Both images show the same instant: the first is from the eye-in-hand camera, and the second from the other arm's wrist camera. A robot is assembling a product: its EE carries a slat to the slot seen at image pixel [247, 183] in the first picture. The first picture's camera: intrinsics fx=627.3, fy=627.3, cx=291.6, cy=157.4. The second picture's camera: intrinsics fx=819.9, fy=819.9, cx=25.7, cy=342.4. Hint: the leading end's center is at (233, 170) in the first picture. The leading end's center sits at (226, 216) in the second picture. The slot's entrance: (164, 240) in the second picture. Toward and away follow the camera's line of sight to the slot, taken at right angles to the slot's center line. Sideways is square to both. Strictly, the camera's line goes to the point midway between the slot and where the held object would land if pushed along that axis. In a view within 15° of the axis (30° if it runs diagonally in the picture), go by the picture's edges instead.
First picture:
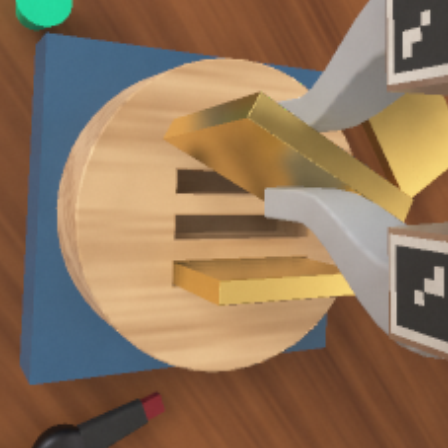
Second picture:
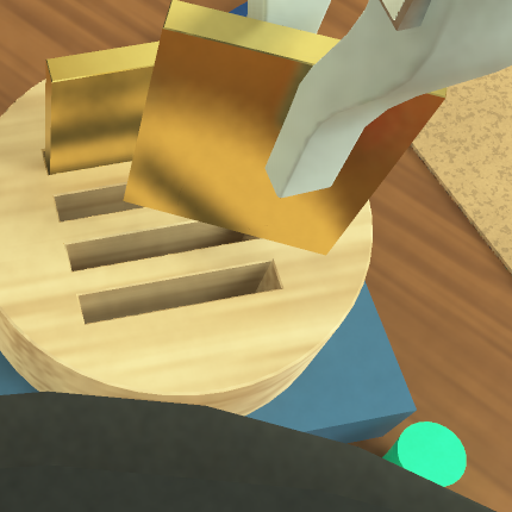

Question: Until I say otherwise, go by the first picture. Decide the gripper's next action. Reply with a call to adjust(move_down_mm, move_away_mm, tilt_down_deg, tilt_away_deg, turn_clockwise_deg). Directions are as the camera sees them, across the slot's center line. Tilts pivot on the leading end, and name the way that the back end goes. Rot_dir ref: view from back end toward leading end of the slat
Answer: adjust(3.7, 10.8, 3, 1, -28)
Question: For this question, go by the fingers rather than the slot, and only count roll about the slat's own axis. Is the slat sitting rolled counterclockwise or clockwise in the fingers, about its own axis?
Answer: Clockwise
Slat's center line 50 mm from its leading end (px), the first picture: (331, 161)
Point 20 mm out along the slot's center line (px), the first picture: (279, 185)
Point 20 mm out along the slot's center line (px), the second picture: (178, 191)
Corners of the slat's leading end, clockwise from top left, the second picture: (130, 177), (330, 231), (325, 255), (122, 201)
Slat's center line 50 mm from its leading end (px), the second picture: (301, 56)
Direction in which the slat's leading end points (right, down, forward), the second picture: [-0.01, 0.36, 0.93]
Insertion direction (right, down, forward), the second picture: [0.02, 0.40, 0.92]
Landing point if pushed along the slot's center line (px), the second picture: (214, 246)
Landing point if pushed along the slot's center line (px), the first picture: (215, 169)
